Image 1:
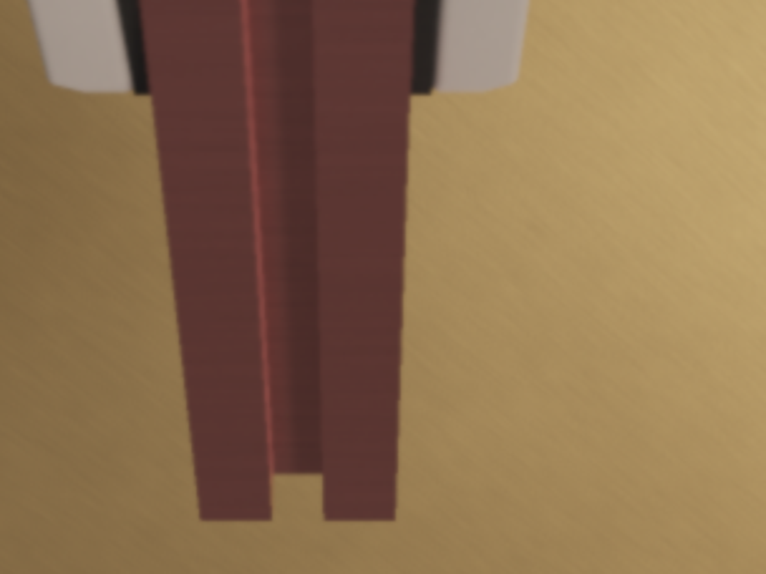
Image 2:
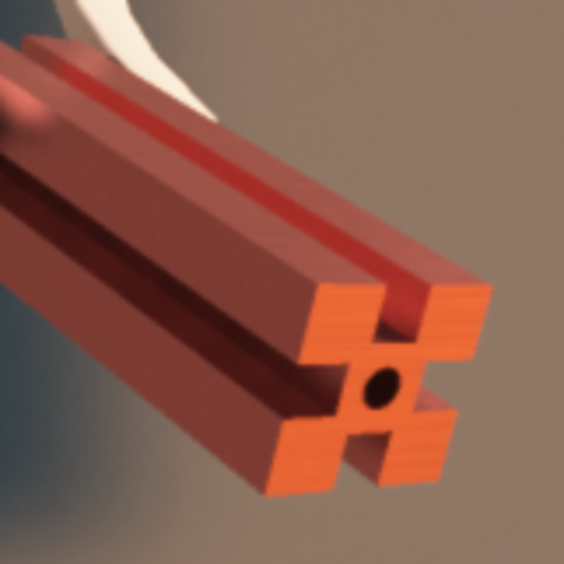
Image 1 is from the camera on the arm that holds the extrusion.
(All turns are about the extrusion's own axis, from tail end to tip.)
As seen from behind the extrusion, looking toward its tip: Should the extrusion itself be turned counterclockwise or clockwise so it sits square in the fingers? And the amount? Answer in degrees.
0°
